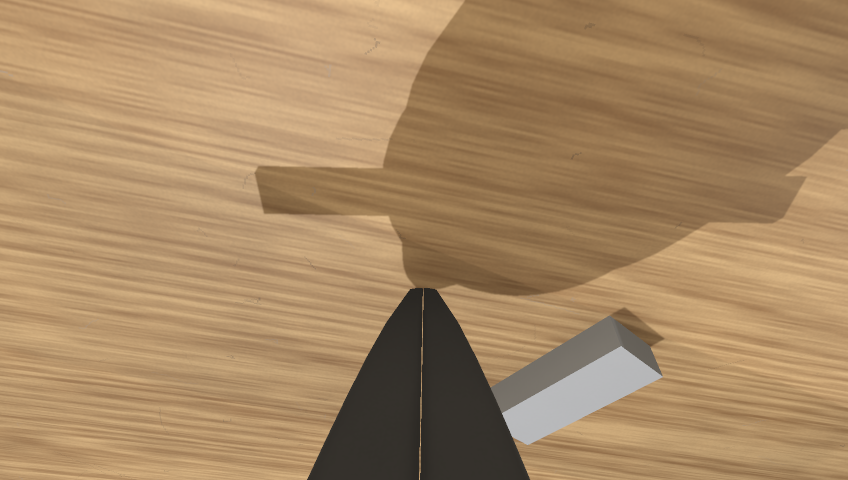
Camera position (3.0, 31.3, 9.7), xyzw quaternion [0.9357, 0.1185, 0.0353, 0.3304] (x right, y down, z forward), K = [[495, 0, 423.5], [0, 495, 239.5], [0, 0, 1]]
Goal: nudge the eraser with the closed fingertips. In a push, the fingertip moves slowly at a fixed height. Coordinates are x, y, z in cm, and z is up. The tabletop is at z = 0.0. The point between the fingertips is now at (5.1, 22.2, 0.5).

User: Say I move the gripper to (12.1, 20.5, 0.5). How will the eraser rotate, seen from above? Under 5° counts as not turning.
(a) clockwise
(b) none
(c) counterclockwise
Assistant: a

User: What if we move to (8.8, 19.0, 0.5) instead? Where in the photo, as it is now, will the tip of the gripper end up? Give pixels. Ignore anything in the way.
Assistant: (510, 387)

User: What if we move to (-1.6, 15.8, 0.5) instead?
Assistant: (171, 394)

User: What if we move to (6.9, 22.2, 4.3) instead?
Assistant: (502, 444)

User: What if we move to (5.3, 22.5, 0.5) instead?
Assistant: (432, 289)
